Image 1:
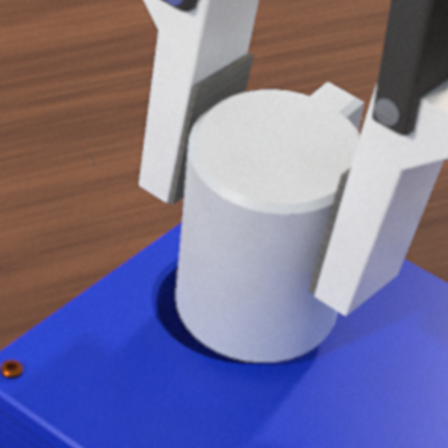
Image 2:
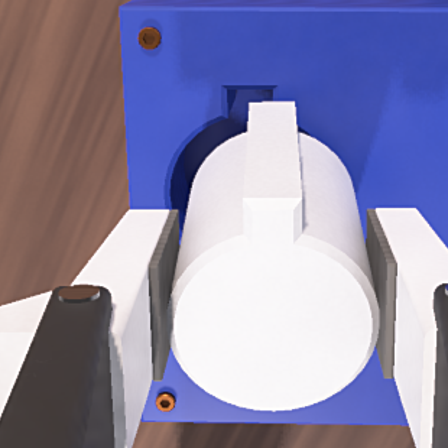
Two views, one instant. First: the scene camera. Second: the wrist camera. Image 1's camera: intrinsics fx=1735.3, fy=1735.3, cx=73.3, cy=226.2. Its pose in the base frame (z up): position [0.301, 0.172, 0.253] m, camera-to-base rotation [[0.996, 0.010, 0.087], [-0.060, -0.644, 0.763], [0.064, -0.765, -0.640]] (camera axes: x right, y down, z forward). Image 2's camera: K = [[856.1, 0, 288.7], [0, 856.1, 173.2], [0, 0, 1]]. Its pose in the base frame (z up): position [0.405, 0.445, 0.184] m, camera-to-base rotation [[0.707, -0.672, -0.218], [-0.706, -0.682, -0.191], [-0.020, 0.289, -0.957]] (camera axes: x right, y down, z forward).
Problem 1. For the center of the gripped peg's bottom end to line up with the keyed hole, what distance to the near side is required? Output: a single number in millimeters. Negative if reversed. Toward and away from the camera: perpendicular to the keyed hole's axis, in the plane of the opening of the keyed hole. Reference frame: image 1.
-2.4
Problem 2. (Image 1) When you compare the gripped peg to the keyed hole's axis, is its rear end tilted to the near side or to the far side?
Near side
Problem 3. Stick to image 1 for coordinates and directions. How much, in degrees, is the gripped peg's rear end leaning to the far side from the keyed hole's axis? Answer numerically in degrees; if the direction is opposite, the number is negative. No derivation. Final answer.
-7
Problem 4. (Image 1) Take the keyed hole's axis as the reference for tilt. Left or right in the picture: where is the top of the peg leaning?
Left
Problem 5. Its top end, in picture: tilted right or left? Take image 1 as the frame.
left
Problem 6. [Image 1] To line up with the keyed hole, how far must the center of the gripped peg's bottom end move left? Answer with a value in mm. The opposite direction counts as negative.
+3.6
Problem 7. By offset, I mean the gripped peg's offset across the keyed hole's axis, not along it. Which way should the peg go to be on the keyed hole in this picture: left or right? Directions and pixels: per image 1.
left
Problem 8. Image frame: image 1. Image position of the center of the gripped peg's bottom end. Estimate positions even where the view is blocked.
(256, 303)
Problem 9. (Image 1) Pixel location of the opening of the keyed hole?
(237, 303)
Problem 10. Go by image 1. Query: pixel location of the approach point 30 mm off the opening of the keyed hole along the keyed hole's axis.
(257, 182)
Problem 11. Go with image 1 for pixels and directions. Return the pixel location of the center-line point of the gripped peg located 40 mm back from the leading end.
(276, 152)
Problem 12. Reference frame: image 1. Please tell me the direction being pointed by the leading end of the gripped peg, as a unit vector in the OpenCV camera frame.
[-0.01, 0.69, 0.73]
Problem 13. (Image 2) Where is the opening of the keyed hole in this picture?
(250, 196)
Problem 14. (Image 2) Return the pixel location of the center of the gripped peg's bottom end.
(272, 202)
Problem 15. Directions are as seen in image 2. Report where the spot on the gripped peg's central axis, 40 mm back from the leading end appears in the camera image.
(273, 322)
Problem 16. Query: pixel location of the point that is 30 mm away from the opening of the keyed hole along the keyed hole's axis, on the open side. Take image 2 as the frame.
(238, 256)
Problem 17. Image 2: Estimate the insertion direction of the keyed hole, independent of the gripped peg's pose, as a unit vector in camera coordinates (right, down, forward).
[0.02, -0.29, 0.96]
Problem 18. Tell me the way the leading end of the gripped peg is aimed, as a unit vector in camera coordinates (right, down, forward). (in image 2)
[-0.02, -0.40, 0.91]
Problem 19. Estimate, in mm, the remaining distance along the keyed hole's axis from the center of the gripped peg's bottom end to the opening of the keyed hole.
3.1 mm
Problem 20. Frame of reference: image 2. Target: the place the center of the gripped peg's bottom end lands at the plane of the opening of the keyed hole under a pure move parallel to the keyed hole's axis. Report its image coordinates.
(273, 197)
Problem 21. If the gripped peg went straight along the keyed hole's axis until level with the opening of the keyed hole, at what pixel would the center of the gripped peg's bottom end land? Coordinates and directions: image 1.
(254, 314)
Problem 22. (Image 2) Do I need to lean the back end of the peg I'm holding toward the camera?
Yes.
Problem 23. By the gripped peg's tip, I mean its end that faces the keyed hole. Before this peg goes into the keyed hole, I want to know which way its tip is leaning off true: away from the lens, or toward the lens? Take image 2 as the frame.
Toward the lens
